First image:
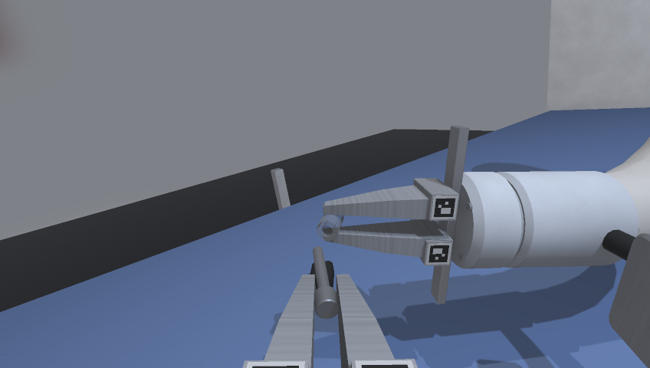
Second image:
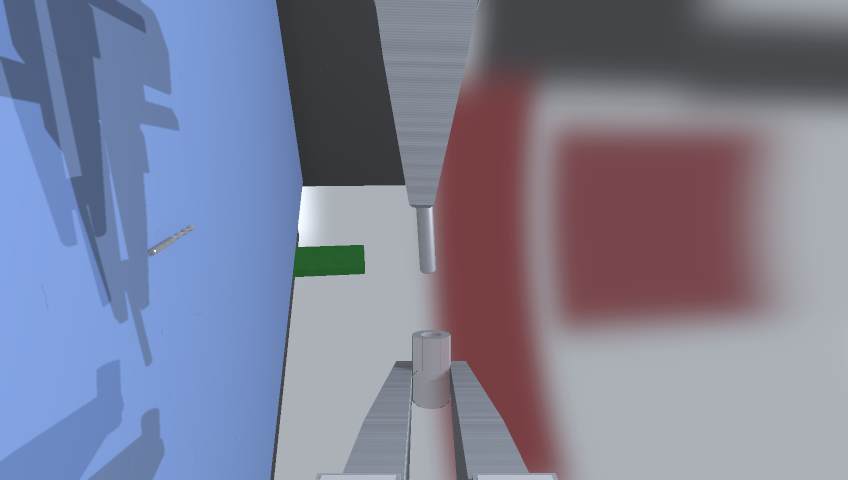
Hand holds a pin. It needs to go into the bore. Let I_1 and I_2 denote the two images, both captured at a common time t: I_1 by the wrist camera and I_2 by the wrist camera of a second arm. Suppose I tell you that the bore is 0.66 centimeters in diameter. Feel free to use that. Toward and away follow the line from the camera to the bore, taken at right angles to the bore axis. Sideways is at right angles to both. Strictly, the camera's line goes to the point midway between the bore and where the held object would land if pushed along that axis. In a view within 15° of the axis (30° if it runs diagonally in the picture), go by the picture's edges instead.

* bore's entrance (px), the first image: [327, 231]
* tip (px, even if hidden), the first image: [317, 250]
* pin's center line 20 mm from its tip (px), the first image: [321, 271]
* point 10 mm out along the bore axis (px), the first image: [323, 238]
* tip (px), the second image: [428, 271]
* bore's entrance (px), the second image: [431, 334]
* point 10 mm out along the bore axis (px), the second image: [431, 306]
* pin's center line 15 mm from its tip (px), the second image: [425, 231]
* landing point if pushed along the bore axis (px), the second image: [428, 334]
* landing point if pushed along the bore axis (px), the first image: [326, 232]
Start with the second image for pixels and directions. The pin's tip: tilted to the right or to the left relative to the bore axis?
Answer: right
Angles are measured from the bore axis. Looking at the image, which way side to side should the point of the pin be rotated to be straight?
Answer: Left
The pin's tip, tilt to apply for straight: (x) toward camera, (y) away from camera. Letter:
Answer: x
